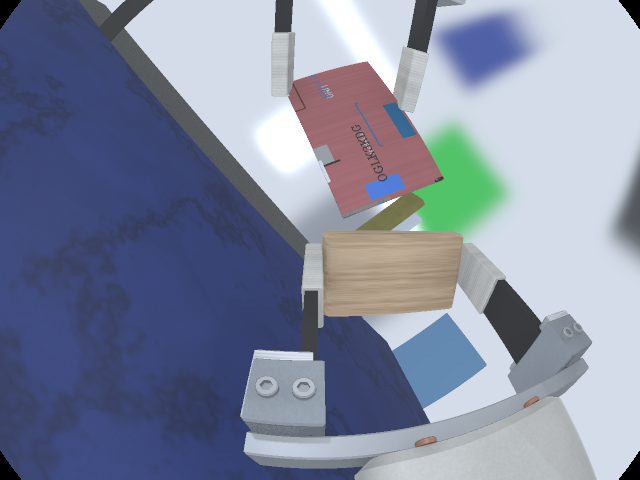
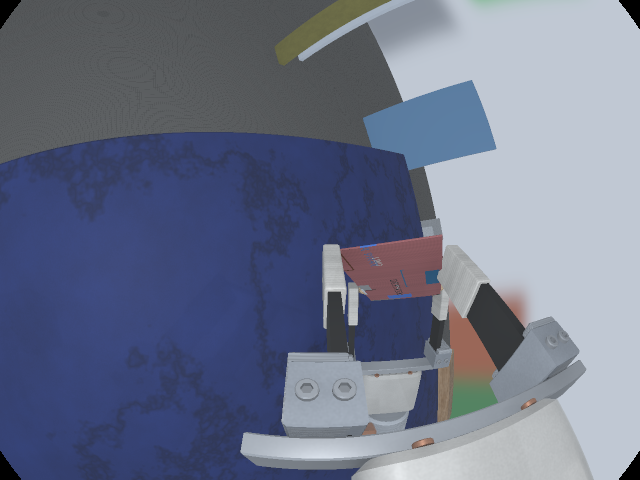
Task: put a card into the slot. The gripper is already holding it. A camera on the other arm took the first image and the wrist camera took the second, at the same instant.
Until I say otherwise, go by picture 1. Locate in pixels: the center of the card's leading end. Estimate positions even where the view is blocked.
(397, 197)
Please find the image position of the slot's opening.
(393, 233)
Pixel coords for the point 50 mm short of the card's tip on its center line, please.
(352, 112)
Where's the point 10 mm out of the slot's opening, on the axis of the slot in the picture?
(394, 213)
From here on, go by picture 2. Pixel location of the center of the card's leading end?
(405, 297)
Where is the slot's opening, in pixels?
(400, 287)
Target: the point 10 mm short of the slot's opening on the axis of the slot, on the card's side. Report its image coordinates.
(404, 287)
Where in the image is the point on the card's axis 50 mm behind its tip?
(395, 273)
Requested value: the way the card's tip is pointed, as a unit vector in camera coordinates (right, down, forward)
[0.43, 0.49, 0.76]
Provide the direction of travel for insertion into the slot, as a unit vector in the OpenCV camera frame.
[0.08, 0.19, 0.98]
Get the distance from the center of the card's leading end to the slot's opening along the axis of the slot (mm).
18.1 mm
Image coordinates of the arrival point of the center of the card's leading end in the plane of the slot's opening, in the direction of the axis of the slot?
(399, 296)
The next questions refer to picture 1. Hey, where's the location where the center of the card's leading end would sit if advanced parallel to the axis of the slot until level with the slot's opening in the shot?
(395, 236)
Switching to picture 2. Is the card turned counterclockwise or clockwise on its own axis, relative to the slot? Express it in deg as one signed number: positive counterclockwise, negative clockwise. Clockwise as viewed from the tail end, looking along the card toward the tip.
0
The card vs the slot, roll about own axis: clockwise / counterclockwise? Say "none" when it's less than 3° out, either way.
none
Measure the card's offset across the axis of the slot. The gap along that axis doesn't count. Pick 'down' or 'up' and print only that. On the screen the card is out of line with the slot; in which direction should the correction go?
up
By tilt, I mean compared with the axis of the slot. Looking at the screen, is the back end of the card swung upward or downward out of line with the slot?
upward
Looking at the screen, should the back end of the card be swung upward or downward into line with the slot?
downward
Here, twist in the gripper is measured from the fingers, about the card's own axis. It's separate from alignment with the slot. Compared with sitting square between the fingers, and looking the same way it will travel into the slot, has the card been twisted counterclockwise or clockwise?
clockwise
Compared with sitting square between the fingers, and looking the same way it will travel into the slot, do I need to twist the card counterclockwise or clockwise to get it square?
counterclockwise
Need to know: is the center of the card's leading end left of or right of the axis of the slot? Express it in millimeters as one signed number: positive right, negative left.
-1.2
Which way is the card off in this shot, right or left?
It's off to the left.
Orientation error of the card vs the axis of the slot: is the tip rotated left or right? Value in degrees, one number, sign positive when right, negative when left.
21
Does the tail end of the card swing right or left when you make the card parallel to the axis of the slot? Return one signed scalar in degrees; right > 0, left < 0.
21
